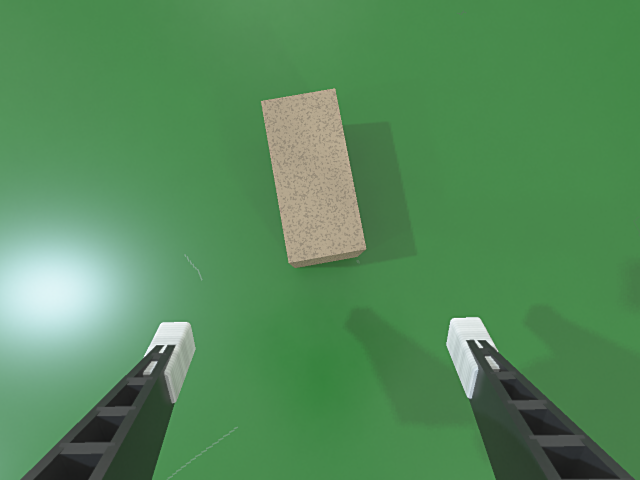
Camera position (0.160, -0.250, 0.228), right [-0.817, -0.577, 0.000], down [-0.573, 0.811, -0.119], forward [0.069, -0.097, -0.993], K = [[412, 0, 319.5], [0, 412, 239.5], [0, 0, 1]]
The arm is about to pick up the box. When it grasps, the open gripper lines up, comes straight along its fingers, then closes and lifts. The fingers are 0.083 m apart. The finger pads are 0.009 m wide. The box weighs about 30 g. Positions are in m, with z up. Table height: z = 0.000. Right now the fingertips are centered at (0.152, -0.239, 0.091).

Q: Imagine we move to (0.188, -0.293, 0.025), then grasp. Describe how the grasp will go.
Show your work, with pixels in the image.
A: Open fingertips: (242, 188) and (407, 185)
Their height above the table: 0.025 m
Way in: clear.
The fingers overlap it by 0.027 m from their tips.
Width at the pads: 0.038 m
Once gripped, the pads press on it head-on.
Weight: about 30 g
Center of mass: (313, 185)
The pads can hold that.
Answer: It's held firmly, and lifts cleanly.
